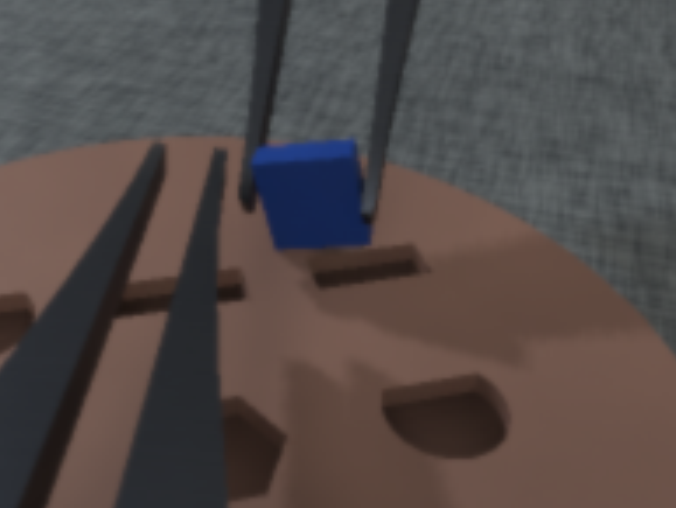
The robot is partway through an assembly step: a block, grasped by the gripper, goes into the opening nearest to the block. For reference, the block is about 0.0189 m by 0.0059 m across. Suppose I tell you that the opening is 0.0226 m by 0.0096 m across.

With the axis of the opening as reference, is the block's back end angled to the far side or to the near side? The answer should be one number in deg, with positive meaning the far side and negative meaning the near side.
-3
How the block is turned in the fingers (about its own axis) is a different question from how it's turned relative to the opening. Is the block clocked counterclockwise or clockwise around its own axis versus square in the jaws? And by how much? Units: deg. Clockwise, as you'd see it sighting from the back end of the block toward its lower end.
0 deg
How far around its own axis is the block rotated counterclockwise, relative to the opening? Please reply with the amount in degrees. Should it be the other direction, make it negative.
-26
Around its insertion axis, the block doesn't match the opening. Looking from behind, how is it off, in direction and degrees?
Clockwise by 26°
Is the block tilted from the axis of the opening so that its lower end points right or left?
right
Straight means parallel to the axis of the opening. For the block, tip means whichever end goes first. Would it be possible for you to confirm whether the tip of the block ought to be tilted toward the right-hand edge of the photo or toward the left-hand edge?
It ought to be tilted toward the left-hand edge.
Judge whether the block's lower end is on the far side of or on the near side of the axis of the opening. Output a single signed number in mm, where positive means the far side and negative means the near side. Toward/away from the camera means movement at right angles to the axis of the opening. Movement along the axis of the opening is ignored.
+4.0
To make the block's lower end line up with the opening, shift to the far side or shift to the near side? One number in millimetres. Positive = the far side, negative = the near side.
-4.0
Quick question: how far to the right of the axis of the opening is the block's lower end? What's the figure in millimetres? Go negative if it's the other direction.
-8.8
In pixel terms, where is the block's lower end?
(324, 238)
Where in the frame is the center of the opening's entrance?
(368, 265)
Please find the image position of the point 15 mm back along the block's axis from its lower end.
(308, 176)
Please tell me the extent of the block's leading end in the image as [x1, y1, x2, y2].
[275, 226, 373, 250]
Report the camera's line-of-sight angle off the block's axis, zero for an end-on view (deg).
53
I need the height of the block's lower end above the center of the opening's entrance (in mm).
2.5
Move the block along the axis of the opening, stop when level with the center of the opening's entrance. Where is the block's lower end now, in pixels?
(323, 248)
